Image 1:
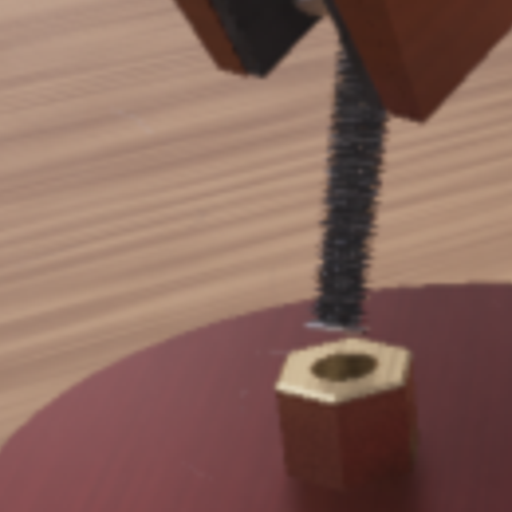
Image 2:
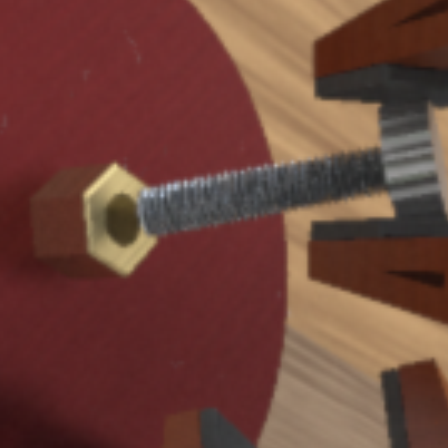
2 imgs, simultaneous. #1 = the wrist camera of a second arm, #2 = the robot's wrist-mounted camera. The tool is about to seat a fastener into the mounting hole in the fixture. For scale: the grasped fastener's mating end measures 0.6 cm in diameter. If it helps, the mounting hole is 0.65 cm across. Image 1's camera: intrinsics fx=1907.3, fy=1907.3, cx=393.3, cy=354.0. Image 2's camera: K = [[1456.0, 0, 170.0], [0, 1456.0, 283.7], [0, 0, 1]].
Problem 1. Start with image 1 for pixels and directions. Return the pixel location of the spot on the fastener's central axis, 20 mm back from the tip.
[360, 114]

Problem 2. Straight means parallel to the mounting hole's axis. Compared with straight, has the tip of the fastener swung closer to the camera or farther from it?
closer

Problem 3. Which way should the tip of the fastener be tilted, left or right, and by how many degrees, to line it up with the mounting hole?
Right, 12 degrees

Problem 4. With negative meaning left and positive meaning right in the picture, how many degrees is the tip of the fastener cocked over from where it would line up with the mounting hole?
-12°

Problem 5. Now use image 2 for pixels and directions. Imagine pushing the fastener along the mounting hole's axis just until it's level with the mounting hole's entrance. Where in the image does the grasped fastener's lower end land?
[123, 215]

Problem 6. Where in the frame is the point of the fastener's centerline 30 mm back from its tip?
[396, 166]

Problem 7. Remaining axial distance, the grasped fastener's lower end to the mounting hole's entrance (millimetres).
3 mm

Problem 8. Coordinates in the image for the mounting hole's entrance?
[123, 220]

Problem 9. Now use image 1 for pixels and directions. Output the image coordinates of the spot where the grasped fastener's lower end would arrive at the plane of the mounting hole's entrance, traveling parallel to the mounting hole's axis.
[340, 365]

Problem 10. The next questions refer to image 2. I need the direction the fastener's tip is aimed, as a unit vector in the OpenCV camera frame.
[-0.95, 0.16, 0.26]

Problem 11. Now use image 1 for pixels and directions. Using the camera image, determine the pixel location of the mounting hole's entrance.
[344, 366]

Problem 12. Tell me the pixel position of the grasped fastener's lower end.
[336, 330]

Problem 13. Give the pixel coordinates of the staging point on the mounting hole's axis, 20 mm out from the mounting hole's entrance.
[324, 161]

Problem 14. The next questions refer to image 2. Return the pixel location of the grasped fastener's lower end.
[144, 213]

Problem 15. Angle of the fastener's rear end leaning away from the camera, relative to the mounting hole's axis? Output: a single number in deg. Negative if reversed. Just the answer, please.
25

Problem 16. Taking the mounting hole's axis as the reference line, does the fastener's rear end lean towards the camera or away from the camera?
Away
